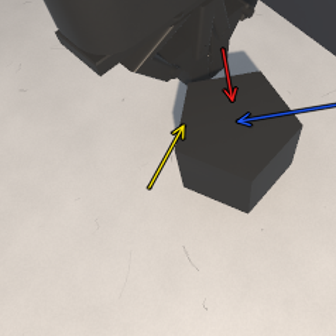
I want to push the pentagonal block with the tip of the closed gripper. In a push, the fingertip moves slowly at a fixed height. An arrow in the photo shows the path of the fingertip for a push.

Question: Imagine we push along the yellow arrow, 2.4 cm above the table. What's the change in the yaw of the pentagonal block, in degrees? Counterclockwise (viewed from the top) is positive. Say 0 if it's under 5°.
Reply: -38
